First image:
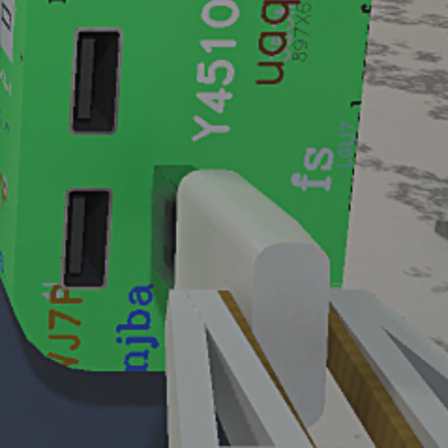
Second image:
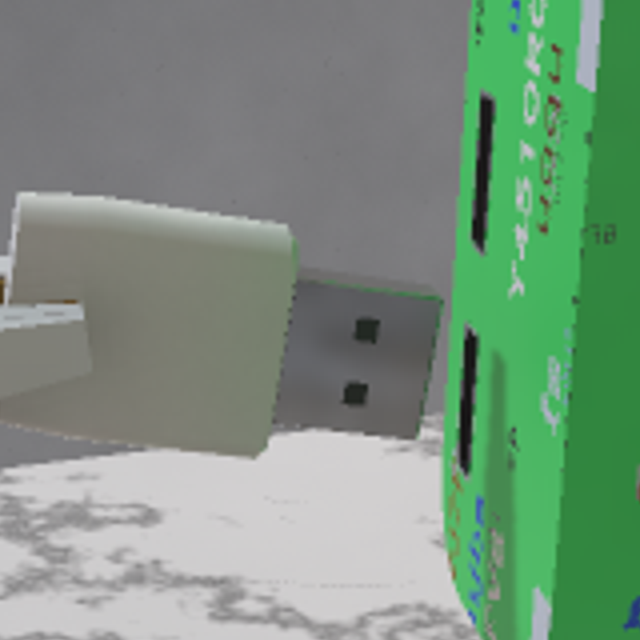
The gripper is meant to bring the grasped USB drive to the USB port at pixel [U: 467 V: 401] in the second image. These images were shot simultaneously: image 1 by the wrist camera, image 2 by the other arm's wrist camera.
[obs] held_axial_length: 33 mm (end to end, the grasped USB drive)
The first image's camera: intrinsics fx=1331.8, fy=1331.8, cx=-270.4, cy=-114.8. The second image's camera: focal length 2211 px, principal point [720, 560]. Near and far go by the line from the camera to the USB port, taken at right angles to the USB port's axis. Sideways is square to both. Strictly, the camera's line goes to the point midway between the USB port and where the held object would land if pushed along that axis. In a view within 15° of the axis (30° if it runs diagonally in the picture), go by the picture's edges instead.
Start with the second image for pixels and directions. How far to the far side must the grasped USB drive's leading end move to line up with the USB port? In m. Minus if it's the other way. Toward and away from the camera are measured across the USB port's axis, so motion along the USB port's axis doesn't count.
0.0092
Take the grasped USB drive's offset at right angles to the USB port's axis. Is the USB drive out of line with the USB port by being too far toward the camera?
Yes
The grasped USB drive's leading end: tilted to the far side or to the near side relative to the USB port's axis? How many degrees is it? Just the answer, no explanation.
1.8° to the far side
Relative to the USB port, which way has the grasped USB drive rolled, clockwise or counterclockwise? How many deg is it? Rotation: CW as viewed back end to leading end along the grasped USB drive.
0.0°
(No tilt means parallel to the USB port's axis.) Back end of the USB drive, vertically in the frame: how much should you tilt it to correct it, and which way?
6.7°, down
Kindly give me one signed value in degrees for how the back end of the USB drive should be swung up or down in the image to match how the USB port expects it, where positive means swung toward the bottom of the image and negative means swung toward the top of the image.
+6.7°
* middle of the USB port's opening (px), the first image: [86, 238]
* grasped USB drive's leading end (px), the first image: [171, 215]
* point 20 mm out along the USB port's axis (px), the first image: [136, 328]
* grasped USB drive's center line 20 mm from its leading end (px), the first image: [237, 283]
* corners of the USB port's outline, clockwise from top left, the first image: [68, 190], [109, 190], [103, 286], [63, 286]
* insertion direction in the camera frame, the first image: [0.00, -0.21, 0.98]
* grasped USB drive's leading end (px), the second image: [426, 363]
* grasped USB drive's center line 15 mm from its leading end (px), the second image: [239, 338]
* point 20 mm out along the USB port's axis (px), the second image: [229, 400]
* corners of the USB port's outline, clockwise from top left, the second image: [466, 324], [478, 339], [469, 479], [457, 461]
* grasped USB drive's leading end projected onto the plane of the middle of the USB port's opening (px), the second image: [493, 364]
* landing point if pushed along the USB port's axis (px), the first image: [155, 194]
